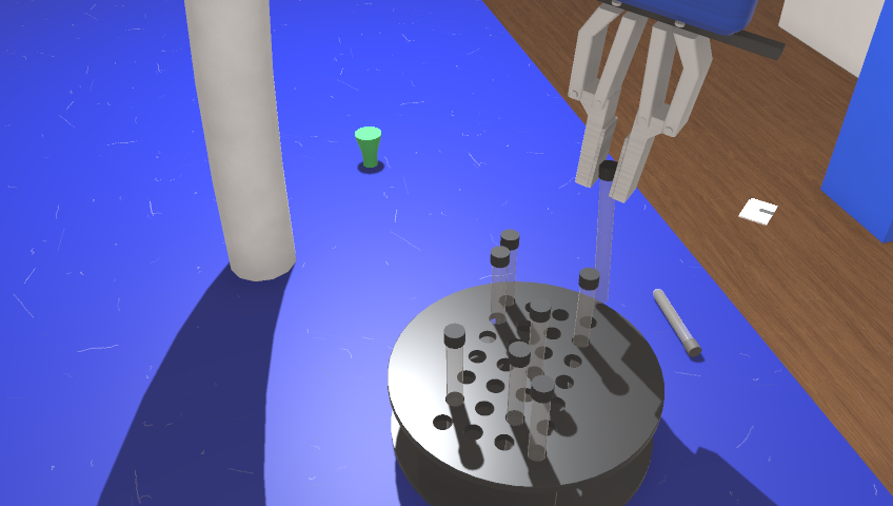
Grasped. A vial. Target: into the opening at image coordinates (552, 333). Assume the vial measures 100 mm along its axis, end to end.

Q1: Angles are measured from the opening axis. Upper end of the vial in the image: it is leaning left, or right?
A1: left
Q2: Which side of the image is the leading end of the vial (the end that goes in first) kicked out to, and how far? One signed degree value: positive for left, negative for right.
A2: -4°
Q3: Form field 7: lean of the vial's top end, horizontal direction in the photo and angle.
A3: Left, 4°
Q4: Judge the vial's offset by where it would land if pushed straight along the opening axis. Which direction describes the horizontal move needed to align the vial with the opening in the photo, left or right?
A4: Left
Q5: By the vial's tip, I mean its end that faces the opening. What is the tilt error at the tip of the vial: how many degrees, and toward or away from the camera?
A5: 4° toward the camera
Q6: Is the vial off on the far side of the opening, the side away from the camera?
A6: Yes
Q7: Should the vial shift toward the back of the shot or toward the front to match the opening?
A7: Toward the front
